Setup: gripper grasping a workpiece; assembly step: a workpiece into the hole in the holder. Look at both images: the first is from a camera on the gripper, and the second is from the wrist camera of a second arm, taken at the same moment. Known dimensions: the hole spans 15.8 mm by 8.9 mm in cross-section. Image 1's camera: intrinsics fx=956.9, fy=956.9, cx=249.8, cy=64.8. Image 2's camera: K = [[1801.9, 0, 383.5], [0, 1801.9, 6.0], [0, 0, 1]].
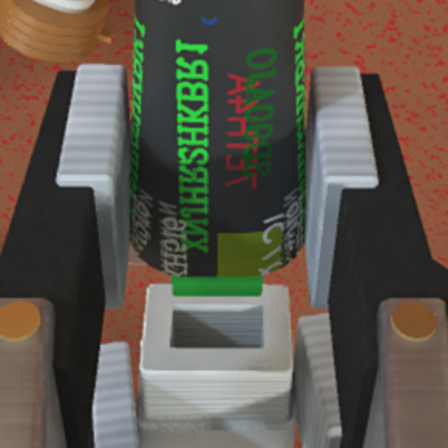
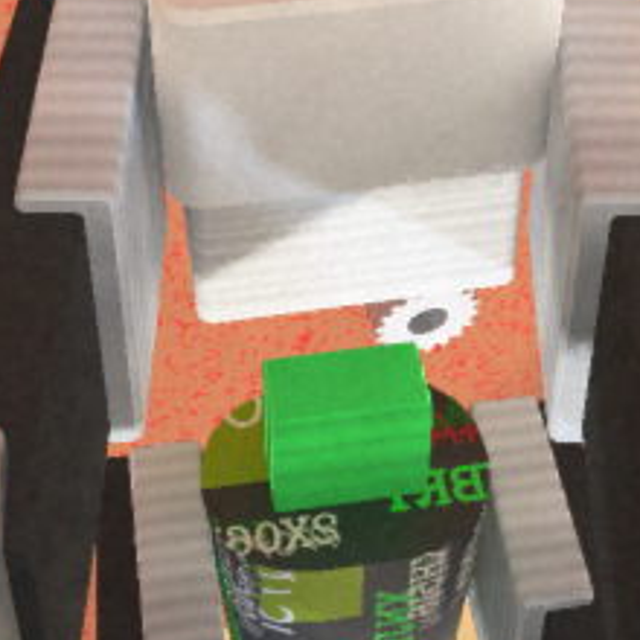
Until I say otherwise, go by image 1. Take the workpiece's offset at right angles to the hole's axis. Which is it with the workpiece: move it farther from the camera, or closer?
Move it farther from the camera, 3.2 mm.
